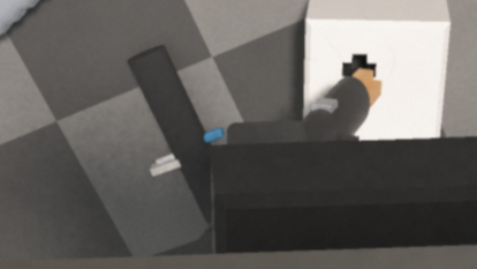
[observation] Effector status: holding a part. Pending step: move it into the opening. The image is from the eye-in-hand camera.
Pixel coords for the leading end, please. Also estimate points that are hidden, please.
(365, 85)
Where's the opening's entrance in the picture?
(359, 69)
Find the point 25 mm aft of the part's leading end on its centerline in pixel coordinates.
(326, 130)
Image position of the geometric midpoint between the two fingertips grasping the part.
(264, 205)
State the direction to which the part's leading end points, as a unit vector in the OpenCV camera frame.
[0.41, -0.46, 0.79]
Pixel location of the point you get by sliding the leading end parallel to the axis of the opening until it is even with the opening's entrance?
(366, 73)
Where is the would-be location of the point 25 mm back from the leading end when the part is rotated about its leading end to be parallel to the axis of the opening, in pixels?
(364, 135)
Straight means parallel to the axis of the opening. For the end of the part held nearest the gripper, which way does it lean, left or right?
left
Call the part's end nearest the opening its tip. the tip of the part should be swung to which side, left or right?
left
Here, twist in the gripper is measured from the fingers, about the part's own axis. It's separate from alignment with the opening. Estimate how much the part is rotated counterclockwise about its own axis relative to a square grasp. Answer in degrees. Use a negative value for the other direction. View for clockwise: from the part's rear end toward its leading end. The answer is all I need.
0
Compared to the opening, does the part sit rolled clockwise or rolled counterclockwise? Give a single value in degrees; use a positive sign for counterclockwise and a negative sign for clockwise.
0
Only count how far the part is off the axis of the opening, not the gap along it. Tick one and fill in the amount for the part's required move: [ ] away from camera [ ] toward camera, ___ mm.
Toward camera, 0.9 mm
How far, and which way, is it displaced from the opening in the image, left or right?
1.5 mm right
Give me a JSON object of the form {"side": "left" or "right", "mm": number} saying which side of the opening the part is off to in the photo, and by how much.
{"side": "right", "mm": 1.5}
